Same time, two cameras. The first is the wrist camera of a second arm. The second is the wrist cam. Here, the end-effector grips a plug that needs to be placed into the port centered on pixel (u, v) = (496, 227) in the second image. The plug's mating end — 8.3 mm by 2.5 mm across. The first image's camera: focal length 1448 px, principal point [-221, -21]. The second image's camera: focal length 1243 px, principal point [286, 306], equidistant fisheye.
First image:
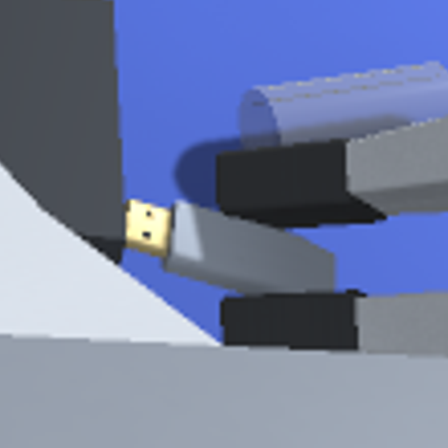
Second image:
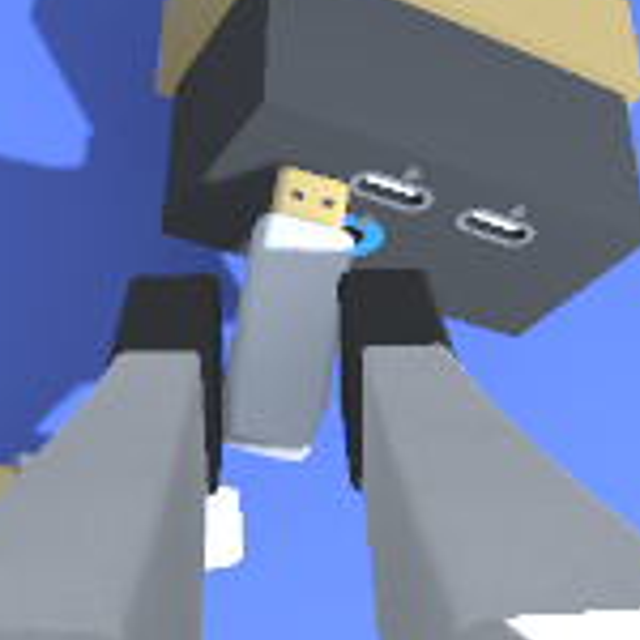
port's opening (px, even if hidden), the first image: [110, 104]
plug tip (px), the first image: [124, 222]
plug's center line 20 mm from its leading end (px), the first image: [250, 258]
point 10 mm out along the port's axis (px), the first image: [170, 110]
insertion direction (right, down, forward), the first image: [-0.99, -0.10, 0.10]
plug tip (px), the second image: [314, 178]
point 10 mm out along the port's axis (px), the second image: [501, 297]
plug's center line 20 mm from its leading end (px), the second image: [284, 338]
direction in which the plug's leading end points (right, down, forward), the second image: [0.17, -0.90, 0.40]
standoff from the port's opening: 1 mm
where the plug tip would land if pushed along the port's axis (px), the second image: [314, 168]
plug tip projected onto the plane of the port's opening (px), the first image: [115, 221]

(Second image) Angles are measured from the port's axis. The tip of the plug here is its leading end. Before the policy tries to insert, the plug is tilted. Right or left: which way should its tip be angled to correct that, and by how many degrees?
Left, 9 degrees

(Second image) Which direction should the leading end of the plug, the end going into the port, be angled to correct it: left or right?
left

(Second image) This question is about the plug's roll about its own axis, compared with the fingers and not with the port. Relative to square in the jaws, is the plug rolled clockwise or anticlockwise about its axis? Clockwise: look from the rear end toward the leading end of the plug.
clockwise

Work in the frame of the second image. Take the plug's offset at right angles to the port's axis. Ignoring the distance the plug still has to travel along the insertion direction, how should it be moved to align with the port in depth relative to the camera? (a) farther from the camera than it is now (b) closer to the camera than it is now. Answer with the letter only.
a

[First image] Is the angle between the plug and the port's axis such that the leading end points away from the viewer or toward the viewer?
toward

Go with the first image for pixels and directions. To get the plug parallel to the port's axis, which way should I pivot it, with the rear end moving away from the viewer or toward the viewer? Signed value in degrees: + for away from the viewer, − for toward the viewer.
-4

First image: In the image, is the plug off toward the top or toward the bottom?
Bottom

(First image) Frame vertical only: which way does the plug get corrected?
Toward the top

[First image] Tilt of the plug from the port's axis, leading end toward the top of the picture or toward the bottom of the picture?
up
